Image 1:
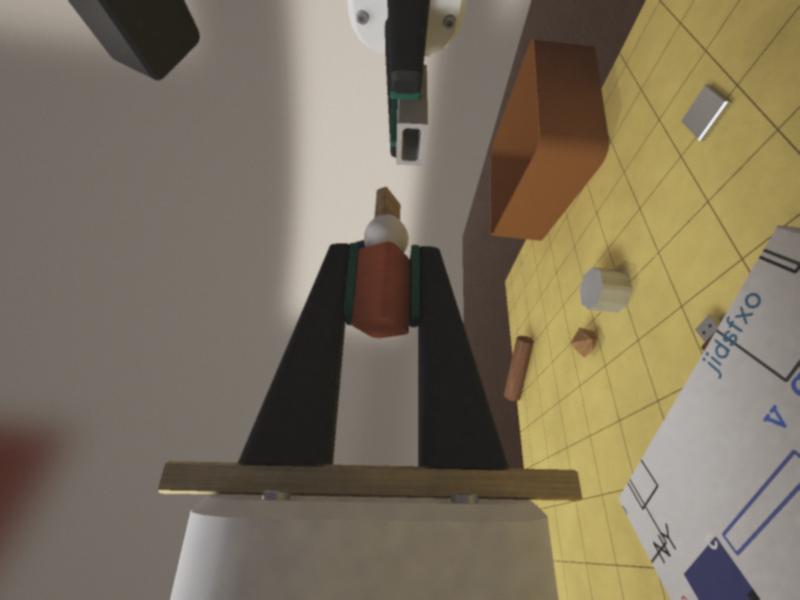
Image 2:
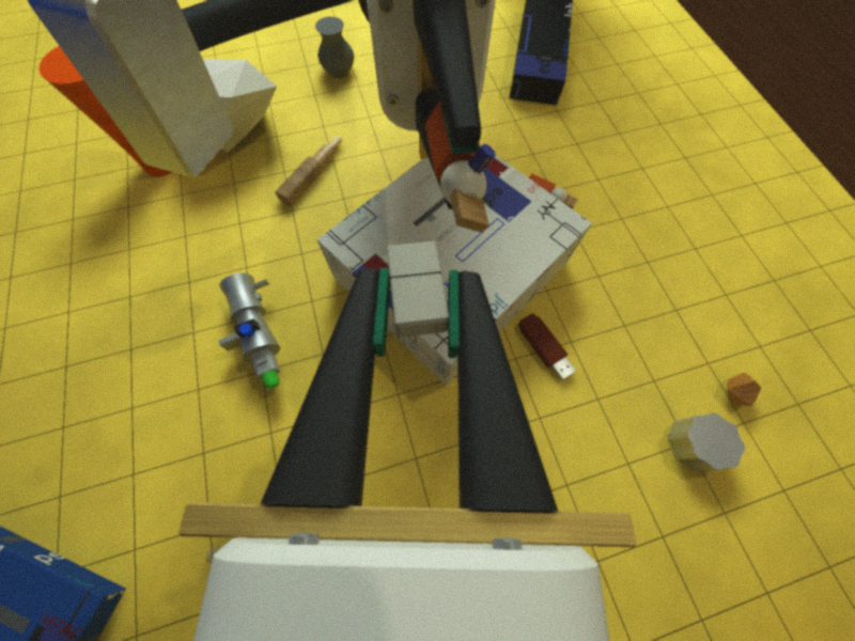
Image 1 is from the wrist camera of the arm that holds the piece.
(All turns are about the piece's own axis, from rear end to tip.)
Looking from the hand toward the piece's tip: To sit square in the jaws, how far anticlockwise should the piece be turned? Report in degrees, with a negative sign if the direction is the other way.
-30
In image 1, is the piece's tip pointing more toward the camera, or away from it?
away
